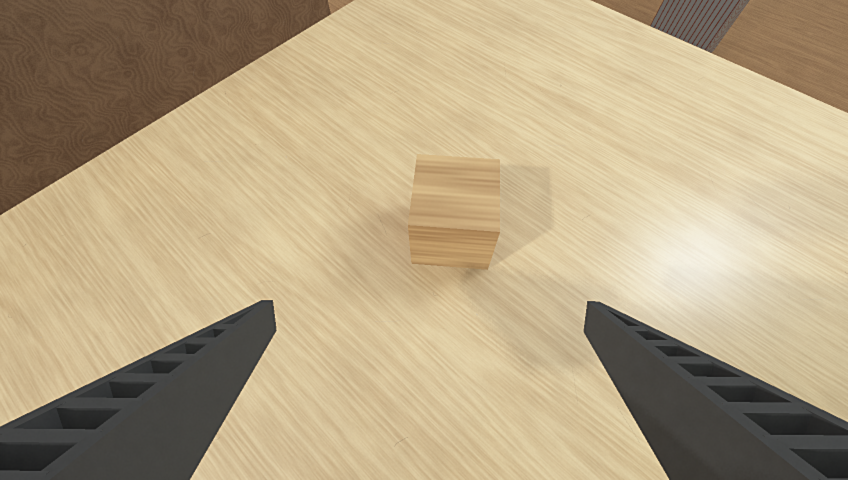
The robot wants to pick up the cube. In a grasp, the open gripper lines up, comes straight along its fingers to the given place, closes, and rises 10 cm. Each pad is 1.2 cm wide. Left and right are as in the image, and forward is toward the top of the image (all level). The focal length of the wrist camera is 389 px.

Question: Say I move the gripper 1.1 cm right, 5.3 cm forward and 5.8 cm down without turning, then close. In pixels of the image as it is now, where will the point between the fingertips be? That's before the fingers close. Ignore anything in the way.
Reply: (449, 251)

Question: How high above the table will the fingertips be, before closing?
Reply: 2.9 cm

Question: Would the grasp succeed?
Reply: No
